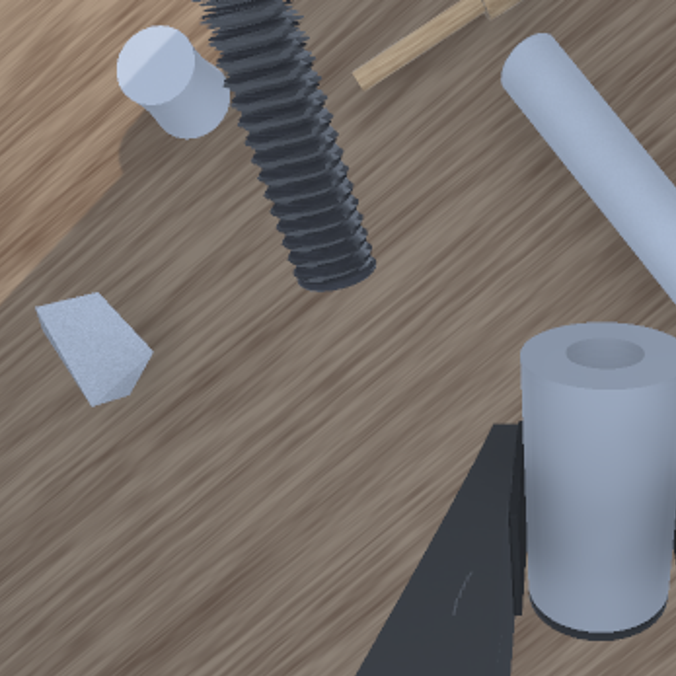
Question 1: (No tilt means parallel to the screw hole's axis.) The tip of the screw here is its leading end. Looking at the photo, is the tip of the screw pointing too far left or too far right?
It's pointing too far right.
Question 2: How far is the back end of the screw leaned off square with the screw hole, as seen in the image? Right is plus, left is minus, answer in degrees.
-8°
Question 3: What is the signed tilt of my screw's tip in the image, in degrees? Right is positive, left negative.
8°
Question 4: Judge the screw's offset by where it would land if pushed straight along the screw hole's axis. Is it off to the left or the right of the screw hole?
left
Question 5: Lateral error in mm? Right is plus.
-33.4 mm
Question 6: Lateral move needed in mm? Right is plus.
33.4 mm
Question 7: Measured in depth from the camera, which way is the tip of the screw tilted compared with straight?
Away from the camera
